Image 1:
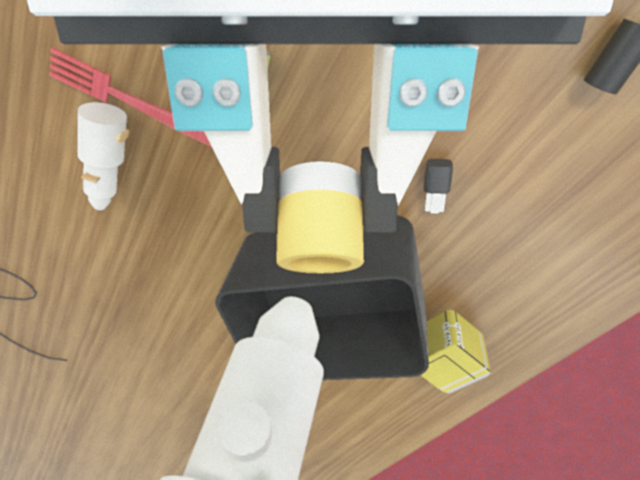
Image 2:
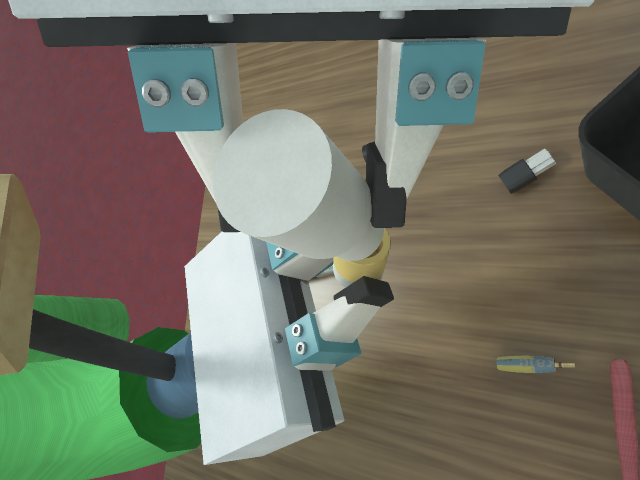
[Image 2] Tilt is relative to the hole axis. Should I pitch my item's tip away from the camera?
No.

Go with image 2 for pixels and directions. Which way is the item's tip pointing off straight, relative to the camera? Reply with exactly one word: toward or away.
away

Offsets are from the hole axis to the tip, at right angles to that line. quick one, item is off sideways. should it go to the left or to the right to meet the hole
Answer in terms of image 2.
to the left

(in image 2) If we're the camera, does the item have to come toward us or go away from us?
away from us

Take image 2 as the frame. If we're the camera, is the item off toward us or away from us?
toward us

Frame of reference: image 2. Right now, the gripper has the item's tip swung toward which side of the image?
Right
